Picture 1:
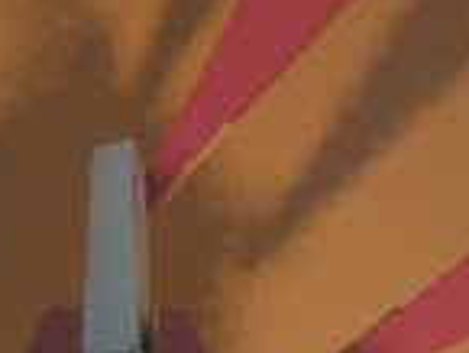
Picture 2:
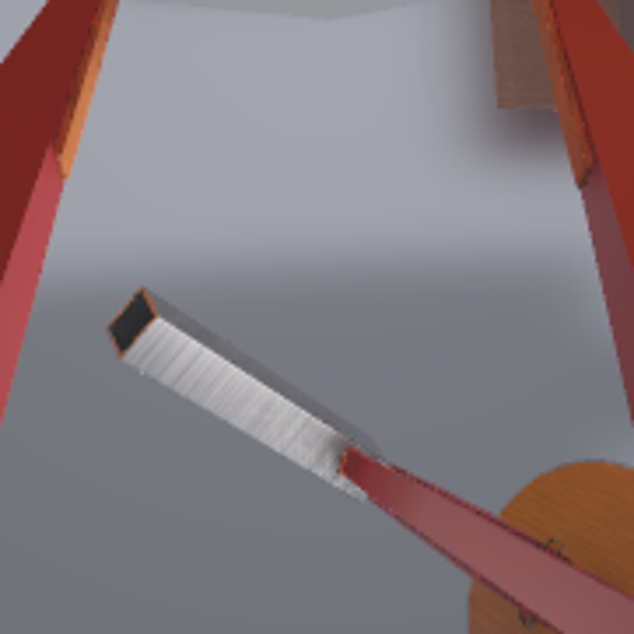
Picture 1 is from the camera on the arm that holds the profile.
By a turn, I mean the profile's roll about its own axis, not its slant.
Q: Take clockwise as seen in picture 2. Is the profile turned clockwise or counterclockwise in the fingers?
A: Clockwise
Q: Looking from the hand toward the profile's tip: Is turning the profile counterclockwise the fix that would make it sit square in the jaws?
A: No
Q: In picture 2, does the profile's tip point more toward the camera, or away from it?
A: Toward
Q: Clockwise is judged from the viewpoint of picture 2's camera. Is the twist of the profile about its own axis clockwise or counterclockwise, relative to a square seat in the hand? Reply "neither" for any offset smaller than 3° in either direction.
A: Clockwise
